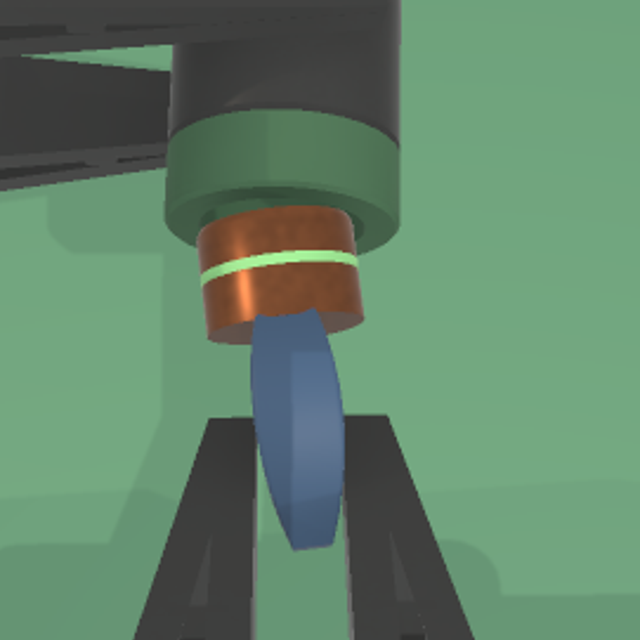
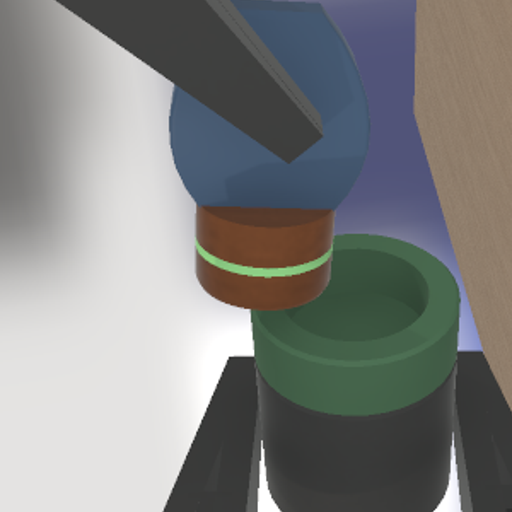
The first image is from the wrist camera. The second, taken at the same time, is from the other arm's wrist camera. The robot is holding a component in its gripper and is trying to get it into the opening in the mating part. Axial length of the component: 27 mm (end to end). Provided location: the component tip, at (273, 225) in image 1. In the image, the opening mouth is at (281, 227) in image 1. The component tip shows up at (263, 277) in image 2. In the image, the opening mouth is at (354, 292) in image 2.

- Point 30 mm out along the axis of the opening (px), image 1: (272, 560)
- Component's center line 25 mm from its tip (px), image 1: (309, 522)
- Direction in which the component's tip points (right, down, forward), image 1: [-0.12, -0.98, 0.17]
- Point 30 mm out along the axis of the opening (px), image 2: (350, 14)
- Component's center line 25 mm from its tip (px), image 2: (273, 28)
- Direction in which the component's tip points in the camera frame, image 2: [-0.08, 0.87, 0.49]
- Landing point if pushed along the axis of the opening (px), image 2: (265, 302)
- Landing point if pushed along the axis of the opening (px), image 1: (274, 191)

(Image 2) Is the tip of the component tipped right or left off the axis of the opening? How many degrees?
Left, 5.8°

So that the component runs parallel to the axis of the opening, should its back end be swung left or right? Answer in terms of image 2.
Left

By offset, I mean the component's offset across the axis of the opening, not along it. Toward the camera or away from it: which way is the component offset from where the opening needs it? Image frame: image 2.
Toward

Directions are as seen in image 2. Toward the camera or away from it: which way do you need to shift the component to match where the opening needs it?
Away

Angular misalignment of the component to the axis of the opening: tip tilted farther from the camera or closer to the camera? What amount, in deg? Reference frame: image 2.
Closer, 8.4°

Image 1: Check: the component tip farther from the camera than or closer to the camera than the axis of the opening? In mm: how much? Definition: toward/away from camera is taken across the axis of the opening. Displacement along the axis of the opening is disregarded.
Closer, 9.1 mm
